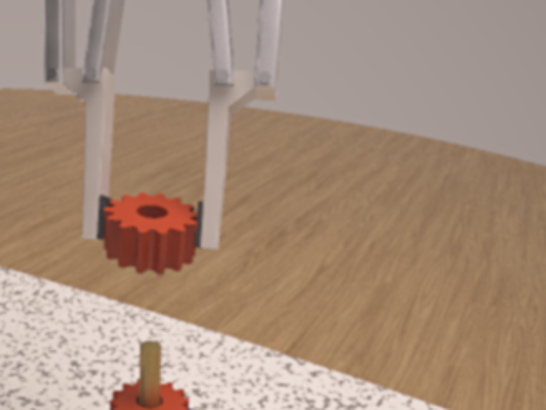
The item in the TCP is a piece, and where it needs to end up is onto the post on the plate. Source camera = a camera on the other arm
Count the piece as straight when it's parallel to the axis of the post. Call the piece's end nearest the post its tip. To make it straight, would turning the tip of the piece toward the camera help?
Yes

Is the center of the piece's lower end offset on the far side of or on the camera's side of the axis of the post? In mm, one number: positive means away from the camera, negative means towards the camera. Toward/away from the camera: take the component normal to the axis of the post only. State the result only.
+0.4

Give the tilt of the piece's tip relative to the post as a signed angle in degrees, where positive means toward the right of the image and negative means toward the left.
-4°

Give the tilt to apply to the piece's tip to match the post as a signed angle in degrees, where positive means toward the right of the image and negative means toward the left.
+4°
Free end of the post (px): (150,346)
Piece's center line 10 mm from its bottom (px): (151,227)
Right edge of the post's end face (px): (161,346)
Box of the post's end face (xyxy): [139, 340, 161, 352]
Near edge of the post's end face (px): (150,352)
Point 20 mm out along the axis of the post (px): (150,301)
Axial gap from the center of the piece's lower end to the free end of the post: 41.0 mm
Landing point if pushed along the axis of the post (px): (149,345)
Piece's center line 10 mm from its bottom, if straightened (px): (149,225)
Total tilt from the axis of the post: 7°
